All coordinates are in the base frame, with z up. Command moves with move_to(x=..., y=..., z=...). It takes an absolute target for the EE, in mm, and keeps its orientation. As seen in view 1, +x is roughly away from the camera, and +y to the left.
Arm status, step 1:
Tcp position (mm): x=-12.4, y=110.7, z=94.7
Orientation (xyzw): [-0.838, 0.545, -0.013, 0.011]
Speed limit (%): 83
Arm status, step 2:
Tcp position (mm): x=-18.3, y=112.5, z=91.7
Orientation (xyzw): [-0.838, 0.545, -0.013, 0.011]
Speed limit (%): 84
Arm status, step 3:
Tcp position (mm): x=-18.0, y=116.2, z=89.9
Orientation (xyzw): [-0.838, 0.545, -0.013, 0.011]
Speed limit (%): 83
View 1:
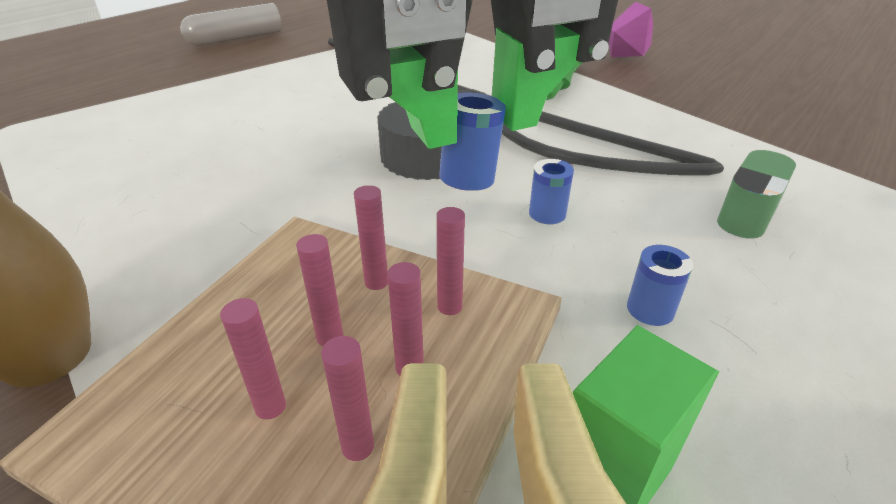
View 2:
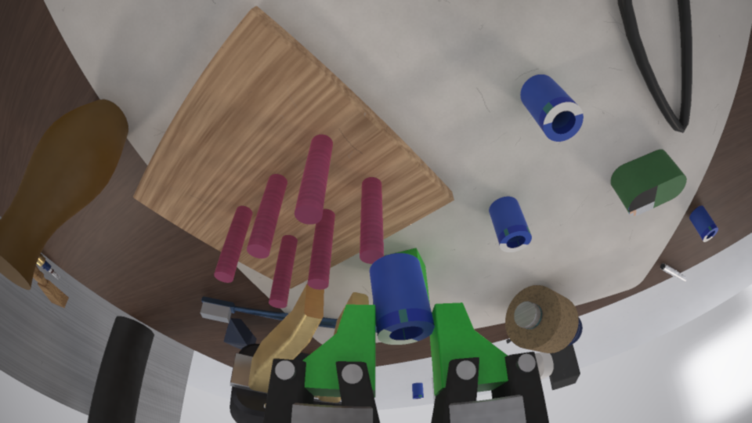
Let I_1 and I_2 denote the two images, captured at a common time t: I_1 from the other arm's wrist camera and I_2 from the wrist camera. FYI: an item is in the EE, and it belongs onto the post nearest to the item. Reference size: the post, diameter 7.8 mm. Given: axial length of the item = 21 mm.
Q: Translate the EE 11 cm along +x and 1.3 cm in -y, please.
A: move_to(x=92.0, y=103.2, z=89.9)
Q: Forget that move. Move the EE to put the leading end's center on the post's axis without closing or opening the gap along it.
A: move_to(x=-24.9, y=120.5, z=89.9)
